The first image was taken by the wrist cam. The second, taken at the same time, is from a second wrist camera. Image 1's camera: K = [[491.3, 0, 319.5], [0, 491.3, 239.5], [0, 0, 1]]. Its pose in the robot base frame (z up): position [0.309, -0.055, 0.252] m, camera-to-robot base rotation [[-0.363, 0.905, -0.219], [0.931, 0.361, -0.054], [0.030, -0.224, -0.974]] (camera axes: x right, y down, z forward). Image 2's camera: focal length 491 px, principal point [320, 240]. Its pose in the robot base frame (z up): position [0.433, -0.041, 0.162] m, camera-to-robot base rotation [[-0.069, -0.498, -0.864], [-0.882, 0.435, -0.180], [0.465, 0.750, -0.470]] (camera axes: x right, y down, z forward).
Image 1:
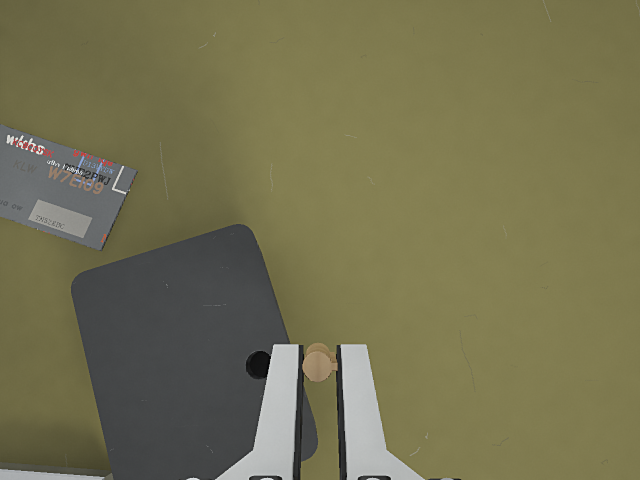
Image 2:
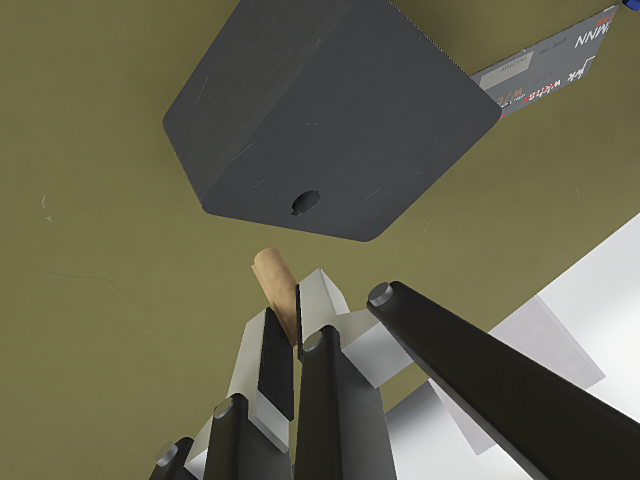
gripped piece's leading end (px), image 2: [266, 256]
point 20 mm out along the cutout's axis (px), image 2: [340, 255]
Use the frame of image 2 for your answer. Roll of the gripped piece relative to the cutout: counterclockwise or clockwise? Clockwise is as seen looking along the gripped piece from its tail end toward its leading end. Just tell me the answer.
clockwise
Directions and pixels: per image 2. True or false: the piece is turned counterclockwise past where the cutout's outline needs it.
False
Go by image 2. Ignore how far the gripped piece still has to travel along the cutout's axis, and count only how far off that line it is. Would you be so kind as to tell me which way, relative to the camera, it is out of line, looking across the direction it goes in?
Away from the camera
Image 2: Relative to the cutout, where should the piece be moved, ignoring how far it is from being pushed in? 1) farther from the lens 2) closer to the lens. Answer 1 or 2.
2
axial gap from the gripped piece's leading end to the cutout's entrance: 4.6 mm
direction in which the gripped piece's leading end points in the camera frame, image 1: [0.00, 0.13, 0.99]
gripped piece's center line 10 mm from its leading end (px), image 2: [280, 281]
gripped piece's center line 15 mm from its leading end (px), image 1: [317, 360]
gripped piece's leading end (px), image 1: [317, 355]
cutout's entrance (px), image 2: [306, 201]
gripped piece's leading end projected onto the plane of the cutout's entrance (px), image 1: [317, 355]
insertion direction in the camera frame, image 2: [-0.47, -0.75, 0.47]
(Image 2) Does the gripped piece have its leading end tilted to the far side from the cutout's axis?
yes
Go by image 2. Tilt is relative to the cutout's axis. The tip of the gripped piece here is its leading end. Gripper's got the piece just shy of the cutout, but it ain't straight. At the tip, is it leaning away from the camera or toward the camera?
Away
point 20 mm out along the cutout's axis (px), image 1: [253, 366]
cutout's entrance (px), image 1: [259, 364]
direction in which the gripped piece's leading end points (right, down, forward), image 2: [-0.45, -0.70, 0.56]
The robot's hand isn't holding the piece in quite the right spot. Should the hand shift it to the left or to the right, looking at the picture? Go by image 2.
It should shift it to the right.
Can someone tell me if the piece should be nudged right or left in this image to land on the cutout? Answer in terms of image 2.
It should be nudged right.
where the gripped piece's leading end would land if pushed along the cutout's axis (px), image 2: [259, 244]
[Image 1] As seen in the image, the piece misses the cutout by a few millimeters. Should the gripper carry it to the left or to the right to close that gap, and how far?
To the left, 19.0 mm
